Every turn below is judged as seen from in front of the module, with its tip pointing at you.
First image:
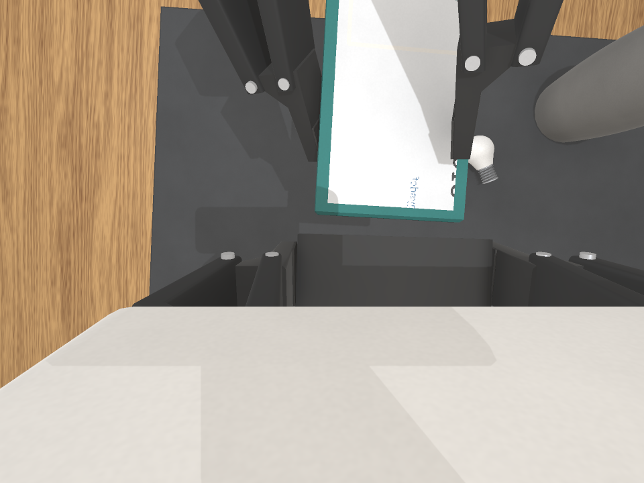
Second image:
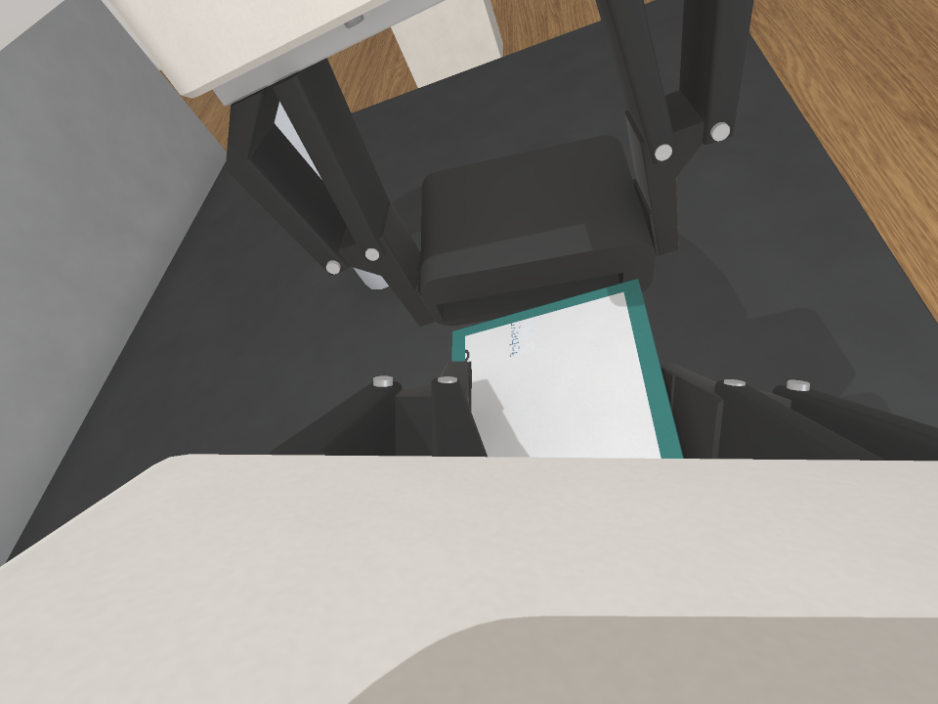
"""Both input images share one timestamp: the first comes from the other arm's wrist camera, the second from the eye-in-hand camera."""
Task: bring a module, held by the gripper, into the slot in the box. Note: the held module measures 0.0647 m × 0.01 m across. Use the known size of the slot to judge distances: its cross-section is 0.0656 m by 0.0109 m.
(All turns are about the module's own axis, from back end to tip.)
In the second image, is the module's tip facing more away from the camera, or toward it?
away
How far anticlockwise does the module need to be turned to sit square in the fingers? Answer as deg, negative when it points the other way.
+26
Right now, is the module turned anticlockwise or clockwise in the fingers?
clockwise
